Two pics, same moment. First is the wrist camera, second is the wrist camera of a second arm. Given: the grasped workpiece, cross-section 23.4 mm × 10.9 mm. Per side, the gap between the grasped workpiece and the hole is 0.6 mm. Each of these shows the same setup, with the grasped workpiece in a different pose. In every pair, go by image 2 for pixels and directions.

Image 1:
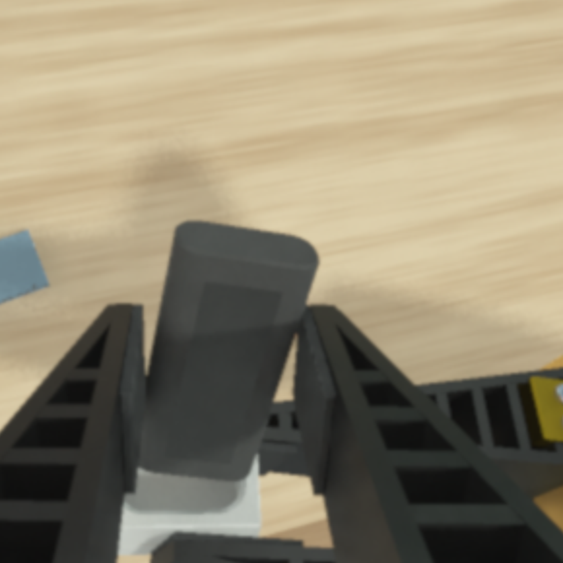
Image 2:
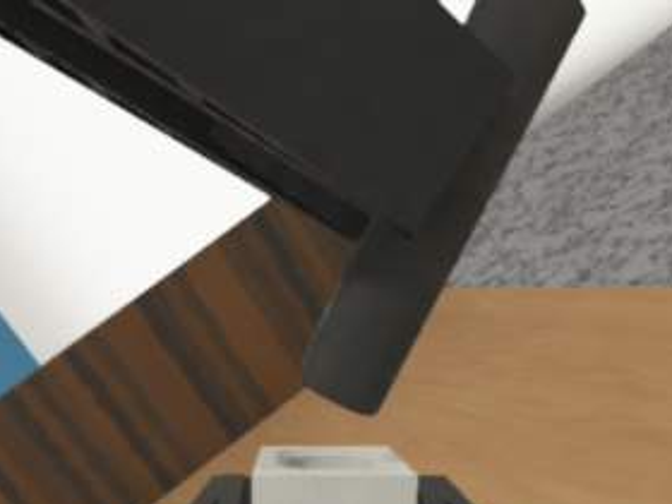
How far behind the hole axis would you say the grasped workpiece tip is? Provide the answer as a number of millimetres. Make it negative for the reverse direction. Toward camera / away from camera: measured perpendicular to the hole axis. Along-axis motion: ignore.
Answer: -2.1
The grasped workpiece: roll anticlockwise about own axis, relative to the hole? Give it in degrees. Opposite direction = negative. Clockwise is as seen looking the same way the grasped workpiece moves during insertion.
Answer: -1.4
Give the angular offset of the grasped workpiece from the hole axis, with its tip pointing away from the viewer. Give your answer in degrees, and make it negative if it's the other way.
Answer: 11.1
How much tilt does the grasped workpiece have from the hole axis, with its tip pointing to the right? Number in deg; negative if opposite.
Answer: -25.9
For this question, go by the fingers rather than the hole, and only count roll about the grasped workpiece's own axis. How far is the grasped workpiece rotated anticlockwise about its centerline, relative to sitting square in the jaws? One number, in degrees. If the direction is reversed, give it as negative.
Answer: 2.5
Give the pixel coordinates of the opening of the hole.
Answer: (329, 457)
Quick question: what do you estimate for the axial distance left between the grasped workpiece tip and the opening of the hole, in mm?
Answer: 9.8 mm

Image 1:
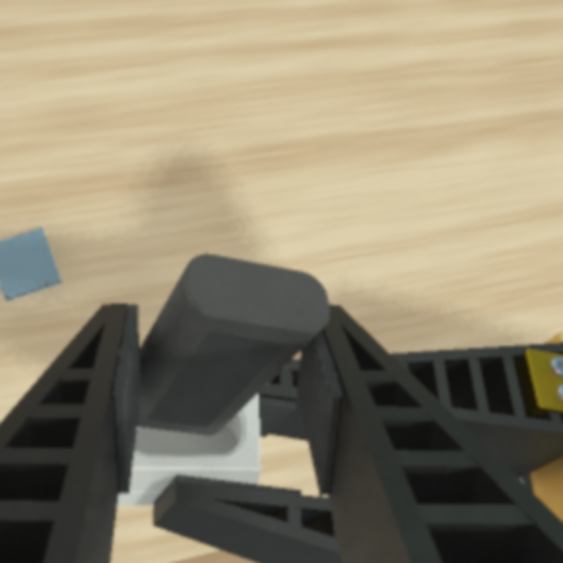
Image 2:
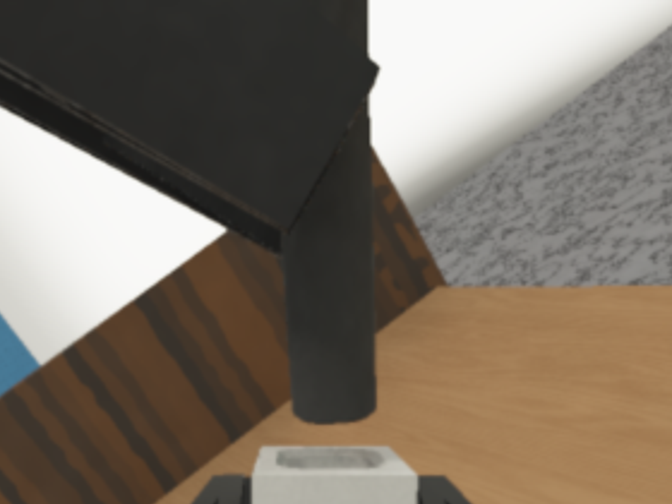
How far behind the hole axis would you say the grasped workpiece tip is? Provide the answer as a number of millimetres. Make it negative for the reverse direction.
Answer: 2.6
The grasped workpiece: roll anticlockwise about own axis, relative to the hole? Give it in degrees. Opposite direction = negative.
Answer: 0.0
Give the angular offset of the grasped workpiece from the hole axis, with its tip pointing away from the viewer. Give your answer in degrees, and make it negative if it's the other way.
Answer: 17.6
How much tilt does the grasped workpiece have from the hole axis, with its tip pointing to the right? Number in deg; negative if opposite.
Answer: 2.8
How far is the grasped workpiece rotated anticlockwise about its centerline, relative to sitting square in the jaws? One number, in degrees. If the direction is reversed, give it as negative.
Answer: -0.6
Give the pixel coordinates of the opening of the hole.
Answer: (329, 457)
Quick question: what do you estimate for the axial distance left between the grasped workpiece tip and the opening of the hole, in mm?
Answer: 8.4 mm

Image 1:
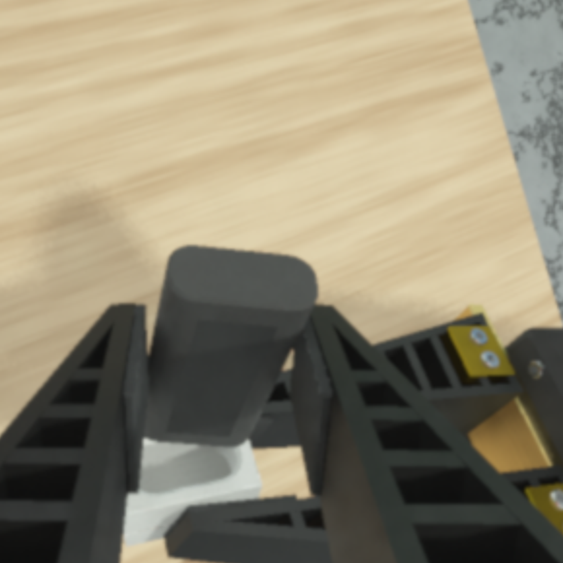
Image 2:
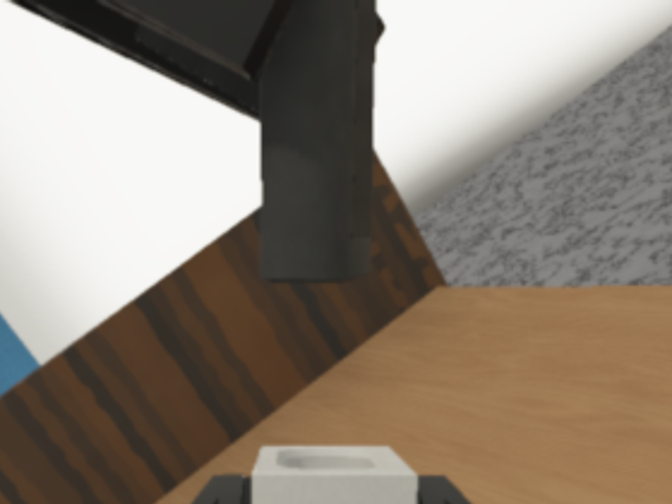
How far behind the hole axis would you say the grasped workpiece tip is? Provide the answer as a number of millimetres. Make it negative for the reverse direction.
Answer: -1.0
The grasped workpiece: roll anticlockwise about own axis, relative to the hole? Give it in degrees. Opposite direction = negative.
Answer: -14.1
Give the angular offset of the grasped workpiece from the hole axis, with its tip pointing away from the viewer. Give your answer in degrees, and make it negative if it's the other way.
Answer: 6.9
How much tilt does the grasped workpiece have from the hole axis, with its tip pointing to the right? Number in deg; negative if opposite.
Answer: -0.3
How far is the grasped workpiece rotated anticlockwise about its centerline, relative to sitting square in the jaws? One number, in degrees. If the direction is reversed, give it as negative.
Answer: 0.2
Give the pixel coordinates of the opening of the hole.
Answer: (329, 457)
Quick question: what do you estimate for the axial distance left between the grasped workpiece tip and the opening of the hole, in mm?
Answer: 22.9 mm

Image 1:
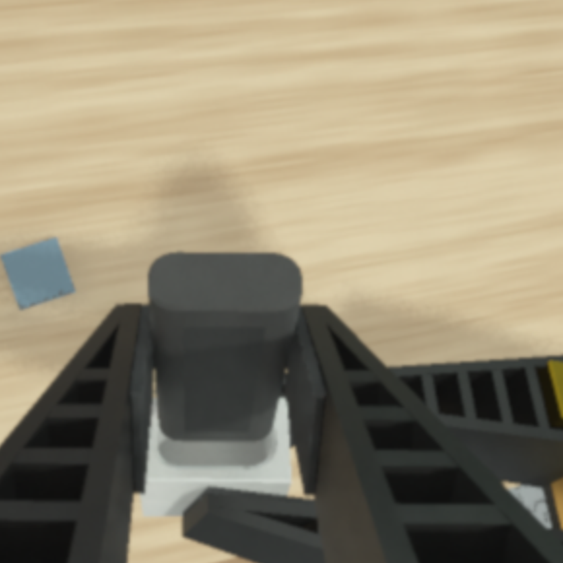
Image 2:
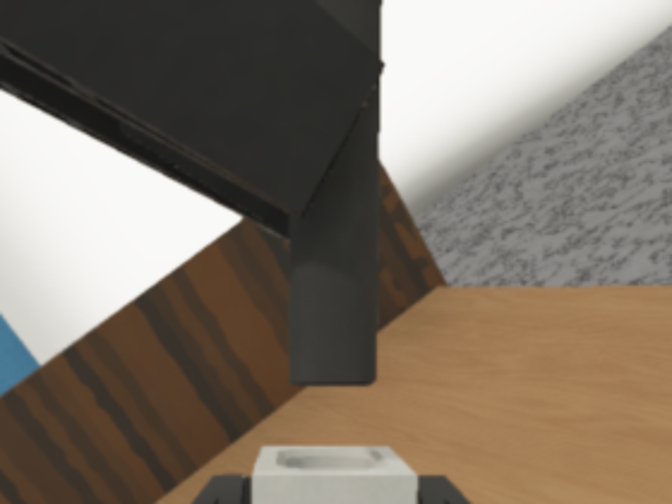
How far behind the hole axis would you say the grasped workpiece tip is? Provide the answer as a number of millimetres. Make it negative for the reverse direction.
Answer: 0.0
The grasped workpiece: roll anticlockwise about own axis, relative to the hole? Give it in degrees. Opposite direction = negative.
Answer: 0.0
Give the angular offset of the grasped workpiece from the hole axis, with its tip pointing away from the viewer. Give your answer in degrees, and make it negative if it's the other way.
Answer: 0.0
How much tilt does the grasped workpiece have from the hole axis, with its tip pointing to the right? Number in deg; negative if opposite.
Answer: 0.0
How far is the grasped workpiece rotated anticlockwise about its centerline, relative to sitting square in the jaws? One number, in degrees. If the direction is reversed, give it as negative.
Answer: 0.0
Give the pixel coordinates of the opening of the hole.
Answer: (329, 457)
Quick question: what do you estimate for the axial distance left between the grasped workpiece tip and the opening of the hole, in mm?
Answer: 9.8 mm

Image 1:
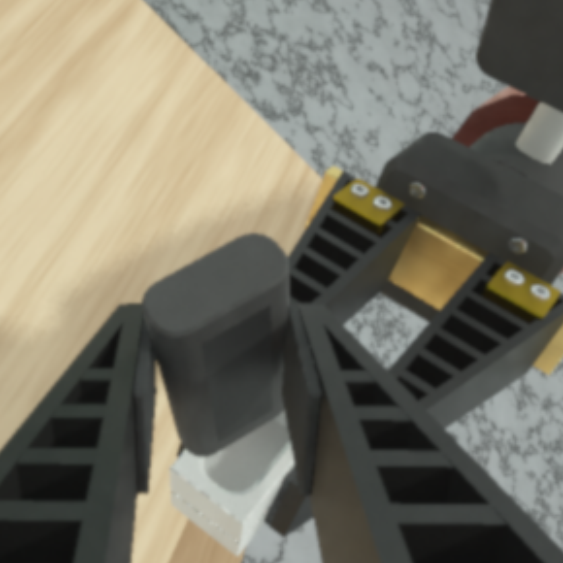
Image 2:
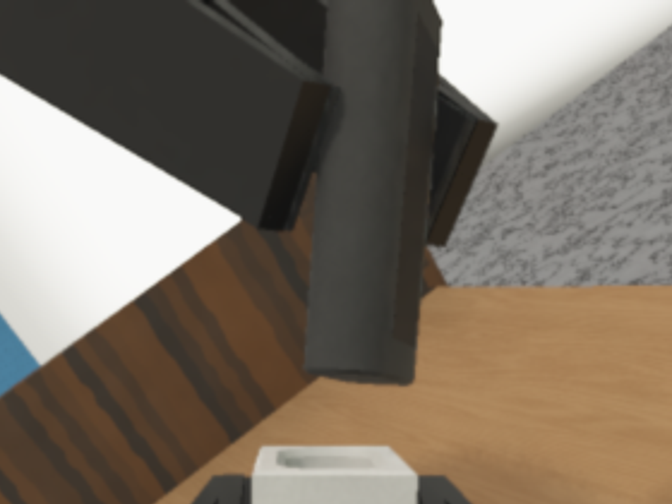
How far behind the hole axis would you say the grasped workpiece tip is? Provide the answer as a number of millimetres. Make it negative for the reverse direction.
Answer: 2.6
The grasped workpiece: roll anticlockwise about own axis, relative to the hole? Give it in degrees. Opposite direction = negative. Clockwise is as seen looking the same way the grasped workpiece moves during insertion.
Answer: -20.1
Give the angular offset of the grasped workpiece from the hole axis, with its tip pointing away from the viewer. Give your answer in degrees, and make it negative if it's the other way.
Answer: -4.5
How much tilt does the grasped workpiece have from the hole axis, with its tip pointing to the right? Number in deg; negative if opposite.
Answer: -3.5
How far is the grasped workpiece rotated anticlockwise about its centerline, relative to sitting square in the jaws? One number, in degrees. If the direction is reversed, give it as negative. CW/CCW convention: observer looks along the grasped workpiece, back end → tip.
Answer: 31.2
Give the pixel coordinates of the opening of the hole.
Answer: (329, 457)
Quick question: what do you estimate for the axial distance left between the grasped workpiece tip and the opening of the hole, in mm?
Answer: 10.2 mm
